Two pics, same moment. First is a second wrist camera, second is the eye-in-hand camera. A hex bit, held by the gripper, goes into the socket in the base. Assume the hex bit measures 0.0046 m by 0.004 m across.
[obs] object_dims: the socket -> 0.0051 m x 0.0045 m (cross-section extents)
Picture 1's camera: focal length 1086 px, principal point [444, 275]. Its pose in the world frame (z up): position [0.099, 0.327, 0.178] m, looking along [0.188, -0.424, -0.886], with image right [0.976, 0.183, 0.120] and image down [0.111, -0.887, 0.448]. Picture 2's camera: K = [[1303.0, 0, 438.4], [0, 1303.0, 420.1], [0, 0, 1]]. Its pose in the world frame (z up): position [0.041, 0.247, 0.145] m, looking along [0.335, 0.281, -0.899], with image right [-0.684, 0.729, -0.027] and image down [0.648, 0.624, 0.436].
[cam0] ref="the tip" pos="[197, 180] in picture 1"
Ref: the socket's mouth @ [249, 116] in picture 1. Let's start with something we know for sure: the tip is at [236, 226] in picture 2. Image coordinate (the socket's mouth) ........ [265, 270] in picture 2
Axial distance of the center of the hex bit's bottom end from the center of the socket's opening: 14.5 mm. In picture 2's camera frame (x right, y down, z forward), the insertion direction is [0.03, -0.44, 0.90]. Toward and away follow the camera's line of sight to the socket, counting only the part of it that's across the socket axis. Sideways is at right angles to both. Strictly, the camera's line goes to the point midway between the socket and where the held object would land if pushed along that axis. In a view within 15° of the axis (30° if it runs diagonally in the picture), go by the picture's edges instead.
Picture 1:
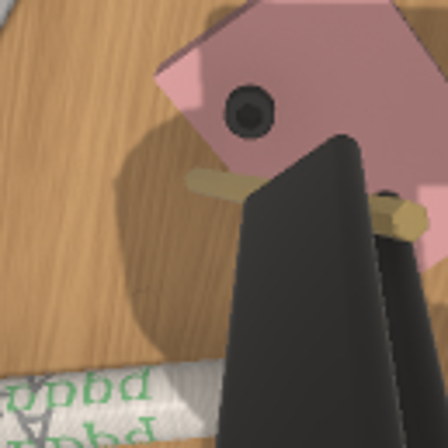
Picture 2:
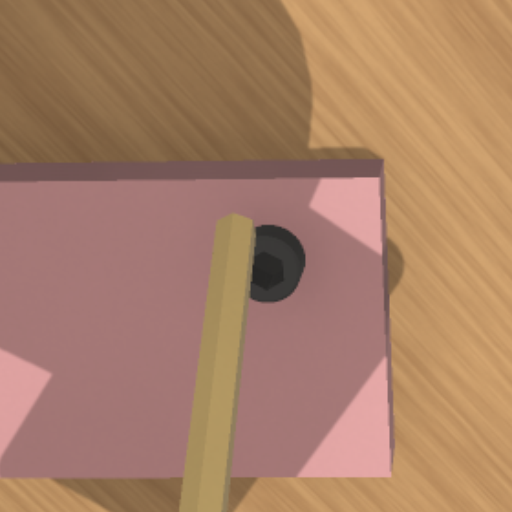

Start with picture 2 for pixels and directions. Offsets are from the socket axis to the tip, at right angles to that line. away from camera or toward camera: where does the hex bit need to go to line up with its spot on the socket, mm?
away from camera, 9 mm
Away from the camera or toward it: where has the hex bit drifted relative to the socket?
Toward it
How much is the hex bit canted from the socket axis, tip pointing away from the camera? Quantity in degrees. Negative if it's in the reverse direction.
-24
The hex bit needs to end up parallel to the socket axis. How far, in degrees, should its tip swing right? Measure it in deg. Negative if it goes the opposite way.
14
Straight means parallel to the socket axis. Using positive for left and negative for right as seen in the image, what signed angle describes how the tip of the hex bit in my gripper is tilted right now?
14°
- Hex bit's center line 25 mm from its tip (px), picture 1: [244, 189]
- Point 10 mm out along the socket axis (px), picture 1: [247, 135]
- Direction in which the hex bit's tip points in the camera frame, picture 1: [-0.48, -0.13, 0.87]
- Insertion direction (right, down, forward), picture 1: [-0.12, -0.45, 0.89]
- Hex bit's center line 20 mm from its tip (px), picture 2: [220, 367]
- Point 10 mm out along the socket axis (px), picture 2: [252, 299]
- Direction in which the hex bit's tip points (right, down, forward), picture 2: [-0.01, -0.80, 0.60]
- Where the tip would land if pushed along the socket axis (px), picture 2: [256, 189]
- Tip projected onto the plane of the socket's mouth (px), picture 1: [203, 150]
